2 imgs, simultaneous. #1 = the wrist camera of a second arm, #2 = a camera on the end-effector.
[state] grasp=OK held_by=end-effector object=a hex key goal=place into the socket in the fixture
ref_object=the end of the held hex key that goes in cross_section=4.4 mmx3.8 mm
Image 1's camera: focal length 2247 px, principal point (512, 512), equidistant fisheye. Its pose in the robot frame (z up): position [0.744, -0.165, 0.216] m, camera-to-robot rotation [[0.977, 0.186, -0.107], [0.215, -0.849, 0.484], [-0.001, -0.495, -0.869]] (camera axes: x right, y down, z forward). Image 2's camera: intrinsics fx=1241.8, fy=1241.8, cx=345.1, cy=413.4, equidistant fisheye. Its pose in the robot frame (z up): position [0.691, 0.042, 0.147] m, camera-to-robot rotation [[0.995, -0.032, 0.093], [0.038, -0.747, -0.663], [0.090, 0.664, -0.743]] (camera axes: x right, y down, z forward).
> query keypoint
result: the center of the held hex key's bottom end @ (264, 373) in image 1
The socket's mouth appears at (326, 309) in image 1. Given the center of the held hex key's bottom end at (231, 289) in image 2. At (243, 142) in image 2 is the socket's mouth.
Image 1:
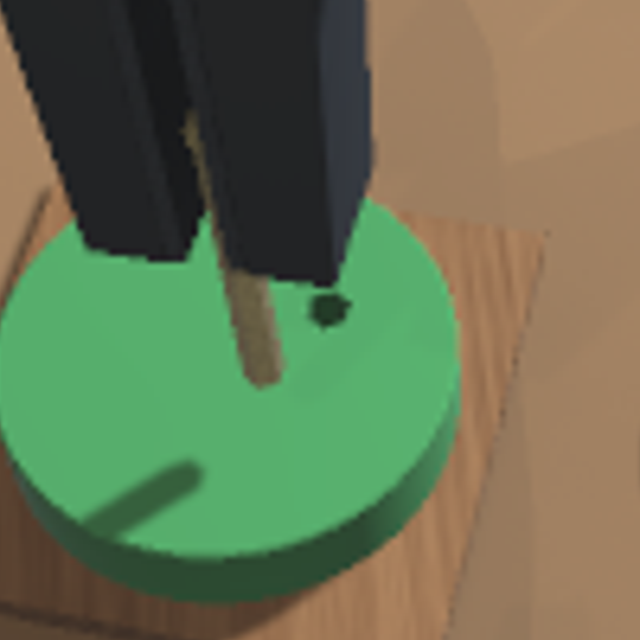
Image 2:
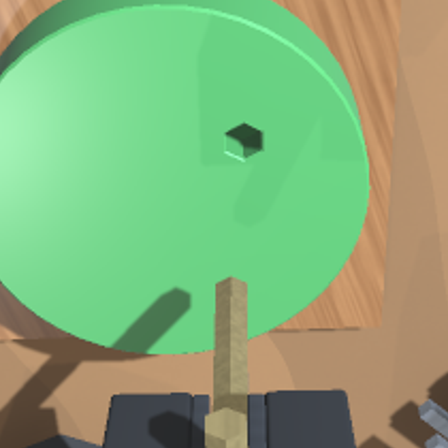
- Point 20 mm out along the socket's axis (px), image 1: (313, 197)
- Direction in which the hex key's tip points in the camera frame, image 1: [0.02, 0.50, 0.87]
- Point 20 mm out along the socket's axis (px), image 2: (247, 231)
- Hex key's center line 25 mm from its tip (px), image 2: (230, 426)
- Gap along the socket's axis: 9 mm
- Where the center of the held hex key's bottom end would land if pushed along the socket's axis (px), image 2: (230, 246)
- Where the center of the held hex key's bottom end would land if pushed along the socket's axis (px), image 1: (273, 422)
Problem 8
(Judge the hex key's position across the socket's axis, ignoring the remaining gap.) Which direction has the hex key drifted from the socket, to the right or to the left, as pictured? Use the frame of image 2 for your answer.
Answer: It has drifted to the left.
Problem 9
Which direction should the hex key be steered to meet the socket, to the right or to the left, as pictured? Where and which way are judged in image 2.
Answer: It should be steered to the right.
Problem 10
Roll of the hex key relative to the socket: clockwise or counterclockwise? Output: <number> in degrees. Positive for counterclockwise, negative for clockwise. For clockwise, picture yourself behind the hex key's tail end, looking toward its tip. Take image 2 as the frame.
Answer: 0.1
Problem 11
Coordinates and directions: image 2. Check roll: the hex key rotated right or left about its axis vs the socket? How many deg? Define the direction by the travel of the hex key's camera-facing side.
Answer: Left, 0.1°
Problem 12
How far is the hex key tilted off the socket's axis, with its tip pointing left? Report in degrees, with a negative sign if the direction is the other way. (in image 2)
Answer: -1.4
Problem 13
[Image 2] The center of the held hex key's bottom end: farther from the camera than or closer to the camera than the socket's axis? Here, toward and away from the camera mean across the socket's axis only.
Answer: Farther
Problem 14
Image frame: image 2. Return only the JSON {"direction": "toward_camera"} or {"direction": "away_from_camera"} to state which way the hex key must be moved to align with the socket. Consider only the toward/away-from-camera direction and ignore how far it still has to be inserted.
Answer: {"direction": "toward_camera"}
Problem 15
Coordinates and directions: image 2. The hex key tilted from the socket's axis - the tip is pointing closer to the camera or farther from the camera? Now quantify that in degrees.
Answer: 0.0°
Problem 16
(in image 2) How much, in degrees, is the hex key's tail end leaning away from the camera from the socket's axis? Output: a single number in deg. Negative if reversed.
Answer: 0.0
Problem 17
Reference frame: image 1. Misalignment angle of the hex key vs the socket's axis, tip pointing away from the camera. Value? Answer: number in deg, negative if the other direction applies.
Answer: -0.5
